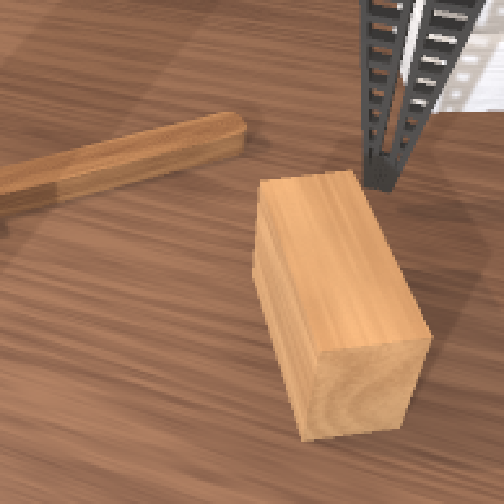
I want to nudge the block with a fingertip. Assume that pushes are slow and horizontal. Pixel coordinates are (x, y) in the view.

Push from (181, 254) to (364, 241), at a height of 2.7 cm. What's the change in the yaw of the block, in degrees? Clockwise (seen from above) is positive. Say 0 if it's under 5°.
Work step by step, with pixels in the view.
In the view, it goes mostly right.
The center of mass is at (328, 301). Projected to the push's height, it's at (329, 295).
The push's line passes above the center of mass.
Pushing right, above the center of mass, turns it clockwise.
Answer: 52
